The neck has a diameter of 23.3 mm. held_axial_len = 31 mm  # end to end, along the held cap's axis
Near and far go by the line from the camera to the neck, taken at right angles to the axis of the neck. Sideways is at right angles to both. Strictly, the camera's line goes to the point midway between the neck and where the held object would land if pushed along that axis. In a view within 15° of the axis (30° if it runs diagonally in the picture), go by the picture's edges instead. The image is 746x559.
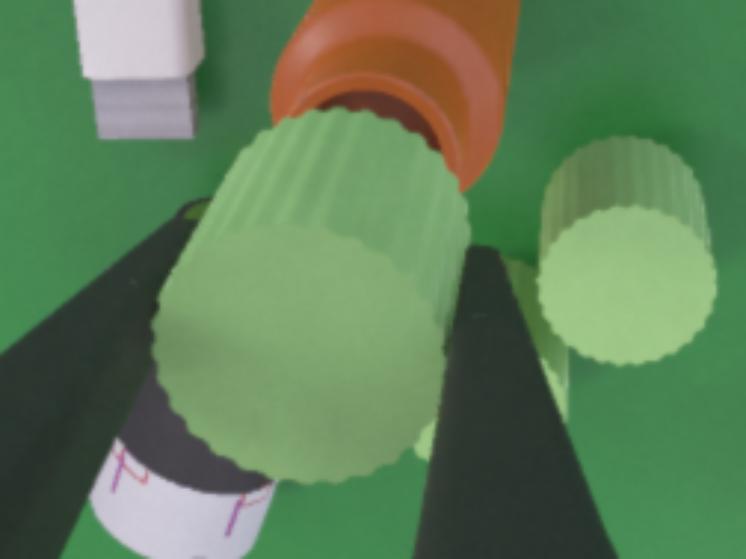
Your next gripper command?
It's lined up and straight, so guide it straight on.
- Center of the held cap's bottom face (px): (344,227)
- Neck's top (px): (367,161)
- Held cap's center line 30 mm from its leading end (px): (298,355)
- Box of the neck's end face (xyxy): [280, 77, 456, 242]
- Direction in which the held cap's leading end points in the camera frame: [0.03, -0.29, 0.96]
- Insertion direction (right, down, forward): [0.03, -0.29, 0.96]
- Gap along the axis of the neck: 20.1 mm
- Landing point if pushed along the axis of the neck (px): (367,161)
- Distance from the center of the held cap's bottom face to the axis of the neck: 0.0 mm
